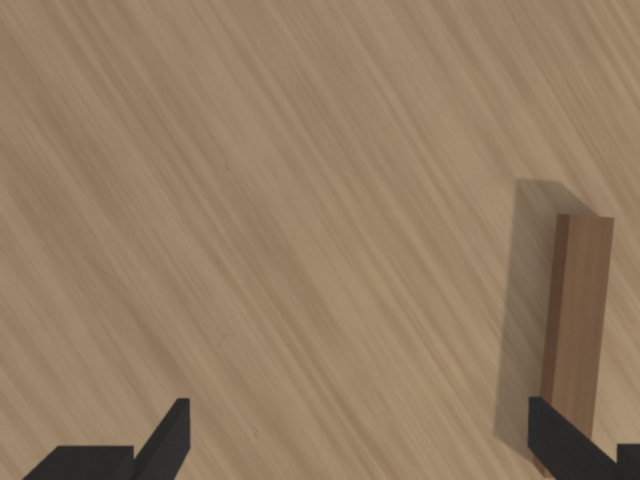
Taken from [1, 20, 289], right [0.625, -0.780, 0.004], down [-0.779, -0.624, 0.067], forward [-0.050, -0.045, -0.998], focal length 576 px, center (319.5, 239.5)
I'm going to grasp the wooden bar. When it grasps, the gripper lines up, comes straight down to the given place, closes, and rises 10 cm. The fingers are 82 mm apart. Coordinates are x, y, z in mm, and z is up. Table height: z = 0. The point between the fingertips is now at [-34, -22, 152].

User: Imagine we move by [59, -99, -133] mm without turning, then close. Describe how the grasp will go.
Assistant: The fingers miss it, and close on air.

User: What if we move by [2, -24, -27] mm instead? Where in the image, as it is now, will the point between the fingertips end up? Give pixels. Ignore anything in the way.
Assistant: [420, 430]

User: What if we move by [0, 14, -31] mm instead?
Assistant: [314, 353]

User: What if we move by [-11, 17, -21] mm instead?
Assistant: [281, 384]

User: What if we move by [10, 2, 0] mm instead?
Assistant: [381, 385]

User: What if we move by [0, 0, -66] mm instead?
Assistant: [345, 351]
